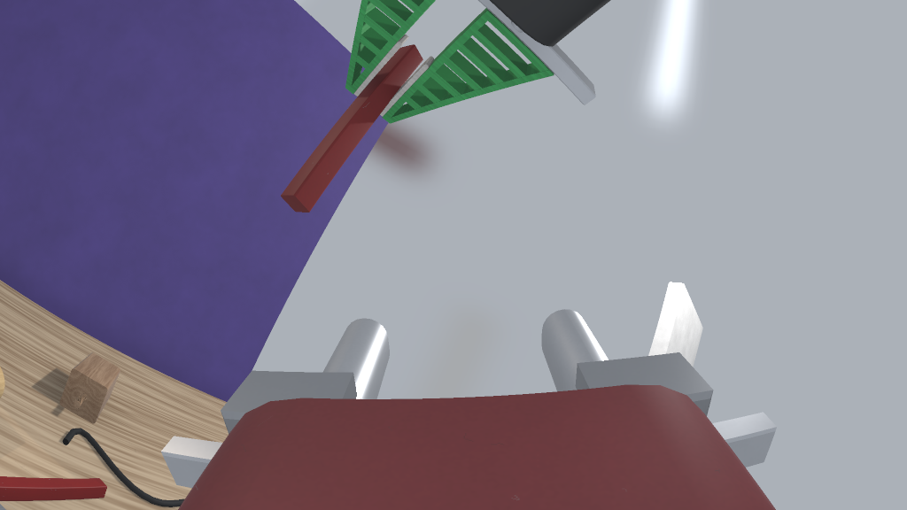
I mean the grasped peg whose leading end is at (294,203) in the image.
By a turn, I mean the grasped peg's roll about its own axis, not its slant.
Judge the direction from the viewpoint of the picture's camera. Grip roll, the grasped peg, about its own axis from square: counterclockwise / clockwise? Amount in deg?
clockwise, 26.7°
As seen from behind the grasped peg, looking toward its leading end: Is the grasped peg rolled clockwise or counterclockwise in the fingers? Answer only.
counterclockwise
